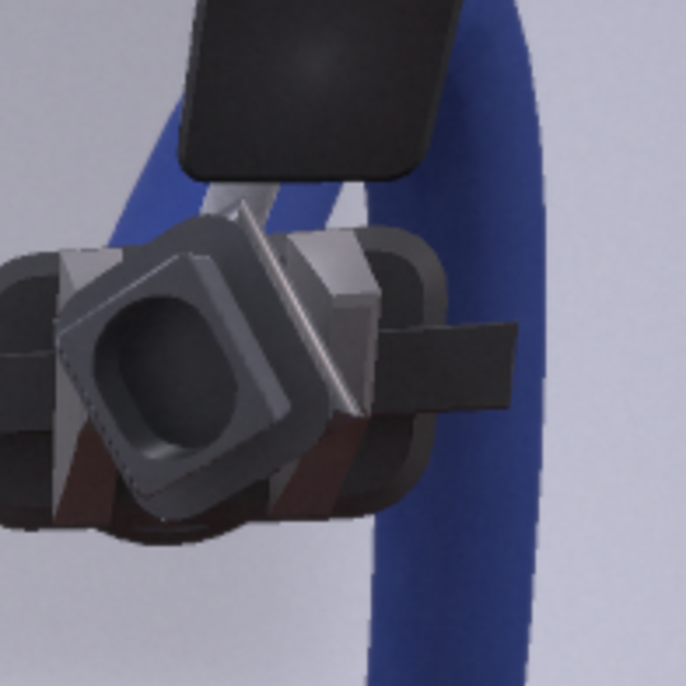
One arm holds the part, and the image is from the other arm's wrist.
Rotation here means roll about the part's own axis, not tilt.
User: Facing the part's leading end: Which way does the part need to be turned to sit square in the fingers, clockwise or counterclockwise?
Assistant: Clockwise

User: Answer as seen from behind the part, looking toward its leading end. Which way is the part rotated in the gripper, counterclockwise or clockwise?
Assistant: Clockwise

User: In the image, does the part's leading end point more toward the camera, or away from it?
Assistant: Toward

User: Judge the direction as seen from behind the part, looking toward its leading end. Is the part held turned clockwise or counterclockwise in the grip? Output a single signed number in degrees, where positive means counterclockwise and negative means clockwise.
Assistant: -30

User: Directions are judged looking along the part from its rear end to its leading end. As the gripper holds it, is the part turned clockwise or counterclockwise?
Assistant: Clockwise
